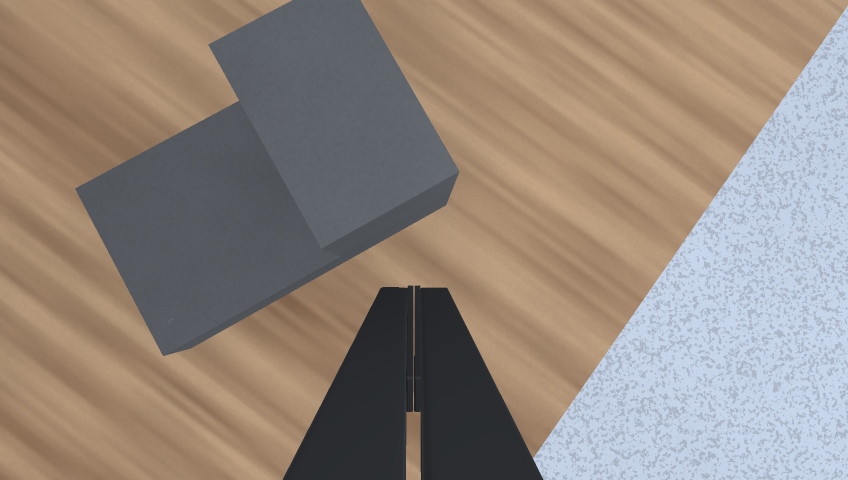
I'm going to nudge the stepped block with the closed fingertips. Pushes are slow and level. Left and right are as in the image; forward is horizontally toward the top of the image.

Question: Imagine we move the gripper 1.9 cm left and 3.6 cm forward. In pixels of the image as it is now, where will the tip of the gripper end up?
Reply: (343, 162)

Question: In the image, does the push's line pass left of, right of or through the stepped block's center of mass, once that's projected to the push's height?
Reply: Right of it

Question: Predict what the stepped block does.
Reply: It slides, and turns counterclockwise by about 15° (seen from above).

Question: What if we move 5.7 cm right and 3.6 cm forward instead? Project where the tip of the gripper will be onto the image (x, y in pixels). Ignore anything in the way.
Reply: (628, 165)

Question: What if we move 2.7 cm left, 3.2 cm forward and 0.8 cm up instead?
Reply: (303, 171)
